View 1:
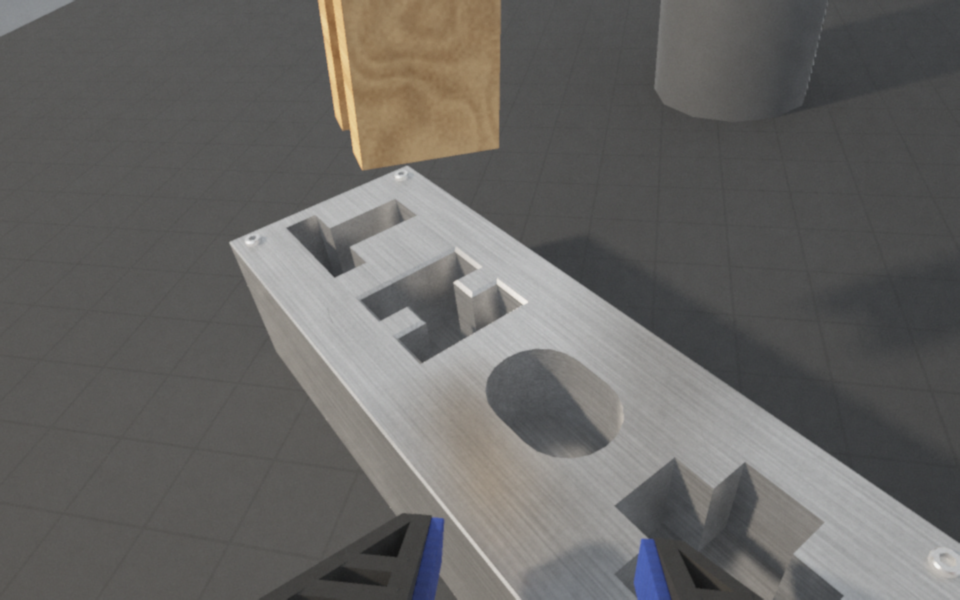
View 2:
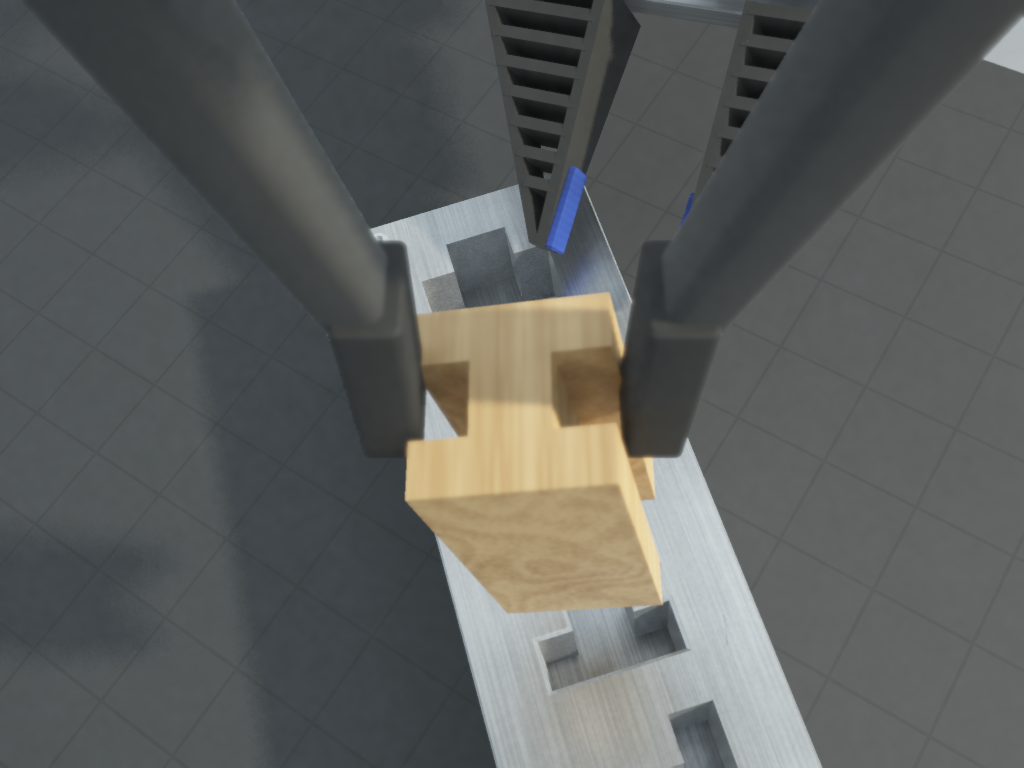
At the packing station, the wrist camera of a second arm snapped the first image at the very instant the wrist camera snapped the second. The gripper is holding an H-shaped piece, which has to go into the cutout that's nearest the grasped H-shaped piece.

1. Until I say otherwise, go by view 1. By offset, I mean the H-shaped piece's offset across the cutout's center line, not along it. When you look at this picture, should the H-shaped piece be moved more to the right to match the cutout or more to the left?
left
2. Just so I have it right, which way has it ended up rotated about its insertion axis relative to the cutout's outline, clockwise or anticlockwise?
Clockwise
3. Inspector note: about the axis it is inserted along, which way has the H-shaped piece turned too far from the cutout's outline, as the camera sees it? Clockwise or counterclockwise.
clockwise
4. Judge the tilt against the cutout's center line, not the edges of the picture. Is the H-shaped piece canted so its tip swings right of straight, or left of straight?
Left
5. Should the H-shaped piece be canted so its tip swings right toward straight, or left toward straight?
Right
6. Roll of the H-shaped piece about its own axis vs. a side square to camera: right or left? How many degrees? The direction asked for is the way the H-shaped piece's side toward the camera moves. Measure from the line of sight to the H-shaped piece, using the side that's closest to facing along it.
right, 13.9°
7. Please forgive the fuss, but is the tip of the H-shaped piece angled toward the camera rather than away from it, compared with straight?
Yes
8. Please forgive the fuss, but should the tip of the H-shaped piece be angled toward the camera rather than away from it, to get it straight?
No
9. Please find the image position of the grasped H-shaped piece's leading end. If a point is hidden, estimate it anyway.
(413, 131)
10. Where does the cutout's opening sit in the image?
(439, 299)
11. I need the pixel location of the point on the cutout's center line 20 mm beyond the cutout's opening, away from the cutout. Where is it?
(427, 232)
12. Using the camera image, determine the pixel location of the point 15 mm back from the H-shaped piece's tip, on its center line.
(407, 54)
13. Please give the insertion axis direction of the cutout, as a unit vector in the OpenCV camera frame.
[0.09, 0.75, 0.66]
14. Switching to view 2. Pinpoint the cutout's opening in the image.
(597, 602)
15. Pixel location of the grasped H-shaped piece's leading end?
(581, 534)
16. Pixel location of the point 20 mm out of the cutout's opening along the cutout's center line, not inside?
(592, 574)
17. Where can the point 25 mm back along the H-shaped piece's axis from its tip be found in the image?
(555, 484)
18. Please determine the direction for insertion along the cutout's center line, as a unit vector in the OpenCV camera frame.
[0.11, 0.46, 0.88]
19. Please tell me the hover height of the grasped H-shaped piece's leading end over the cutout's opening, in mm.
44.3 mm
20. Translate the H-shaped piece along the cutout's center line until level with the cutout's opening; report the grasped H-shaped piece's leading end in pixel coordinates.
(593, 603)
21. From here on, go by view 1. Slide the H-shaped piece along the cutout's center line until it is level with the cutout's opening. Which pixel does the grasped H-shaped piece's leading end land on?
(442, 297)
